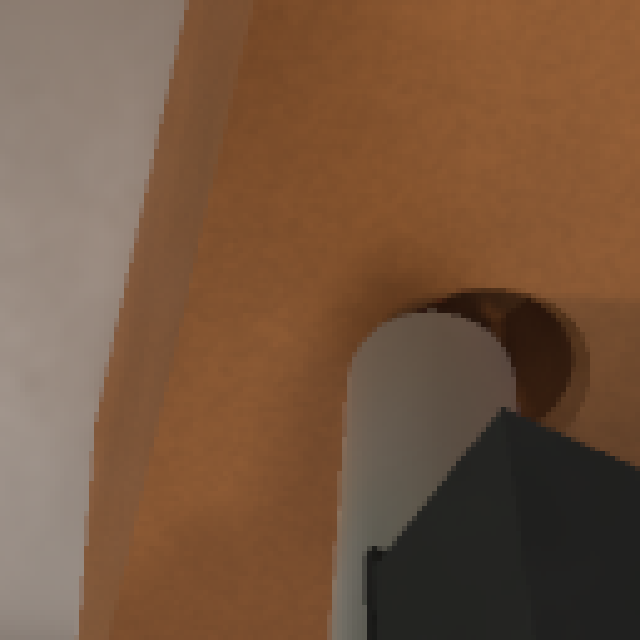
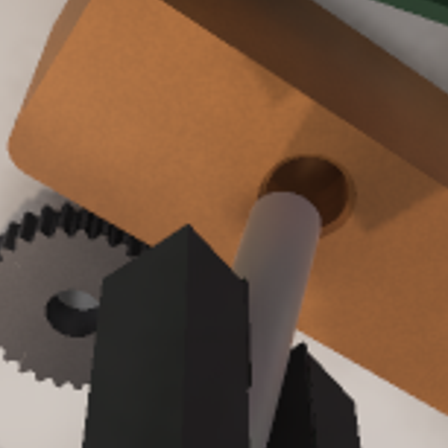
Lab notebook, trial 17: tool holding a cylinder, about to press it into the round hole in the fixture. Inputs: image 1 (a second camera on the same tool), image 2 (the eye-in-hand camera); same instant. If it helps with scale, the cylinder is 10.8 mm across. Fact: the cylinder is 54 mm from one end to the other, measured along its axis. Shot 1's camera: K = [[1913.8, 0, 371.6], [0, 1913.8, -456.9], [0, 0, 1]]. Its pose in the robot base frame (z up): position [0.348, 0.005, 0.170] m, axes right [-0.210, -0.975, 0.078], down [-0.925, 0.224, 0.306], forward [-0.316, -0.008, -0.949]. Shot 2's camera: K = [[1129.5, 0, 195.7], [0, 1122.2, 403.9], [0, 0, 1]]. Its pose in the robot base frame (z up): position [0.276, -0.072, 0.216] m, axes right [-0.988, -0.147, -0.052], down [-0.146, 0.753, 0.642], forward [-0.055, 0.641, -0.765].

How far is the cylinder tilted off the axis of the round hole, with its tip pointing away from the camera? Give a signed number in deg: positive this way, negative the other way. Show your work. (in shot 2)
Tip at (285, 220)
20 mm back along its center line: (261, 301)
If it were straight, that would be at (286, 297)
The difference has a component of 4.5 px further from the camera
At about 6.08 px/mm, that's 4.5 / 6.08 = 0.7 mm
Its rear end leans asin(0.7 / 20) = 2° that way, so its tip points nearer to the camera
=> -2
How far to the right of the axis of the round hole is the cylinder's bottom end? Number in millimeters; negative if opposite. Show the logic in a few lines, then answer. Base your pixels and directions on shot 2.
Tip at (285, 220), round hole at (307, 197)
Gap along the axis ≈ 2.2 mm
Pushed straight in, it lands at (285, 213)
Its miss has a component of 22.2 px to the left
Scale that way ≈ 6.75 px/mm
Offset = 22.2 / 6.75 = 3.3 mm
=> -3.3
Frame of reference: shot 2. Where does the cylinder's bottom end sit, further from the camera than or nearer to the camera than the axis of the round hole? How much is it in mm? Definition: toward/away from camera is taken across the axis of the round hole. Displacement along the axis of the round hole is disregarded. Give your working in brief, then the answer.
Shot 2: tip at (285, 220), round hole at (307, 197)
Shot 1: tip at (431, 382), round hole at (482, 378)
Let g be the gap along the axis, d the offset away from shot 2's camera, and s the offset to the right in shot 2
s ≈ -3.3 mm
In shot 2 it looks 3.2 mm out along the axis: 0.49 g + 0.87 d + 0.02 s = 3.2
In shot 1 it looks -0.4 mm out along the axis: 0.67 g + 0.2 d + 0.71 s = -0.4
Solving: g = 2.1 mm, d = 2.5 mm
=> Further, 2.5 mm
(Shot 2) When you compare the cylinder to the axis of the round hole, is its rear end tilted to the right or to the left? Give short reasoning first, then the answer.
Tip at (285, 220)
20 mm back along its center line: (261, 301)
If it were straight, that would be at (286, 297)
The difference has a component of 25.4 px to the left
At about 7.42 px/mm, that's 25.4 / 7.42 = 3.4 mm
Its rear end leans asin(3.4 / 20) = 10° that way, so its tip points to the right
=> Left
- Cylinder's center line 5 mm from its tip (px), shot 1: (431, 430)
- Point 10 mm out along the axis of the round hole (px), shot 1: (504, 496)
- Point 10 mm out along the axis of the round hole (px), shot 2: (308, 233)
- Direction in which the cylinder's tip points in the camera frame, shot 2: [0.22, -0.67, 0.71]
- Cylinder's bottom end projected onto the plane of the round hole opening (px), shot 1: (427, 358)
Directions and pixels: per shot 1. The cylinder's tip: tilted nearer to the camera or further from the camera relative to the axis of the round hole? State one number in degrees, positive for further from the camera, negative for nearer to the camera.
+9
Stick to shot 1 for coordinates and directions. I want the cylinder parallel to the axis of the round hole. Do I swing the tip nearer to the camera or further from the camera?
Nearer
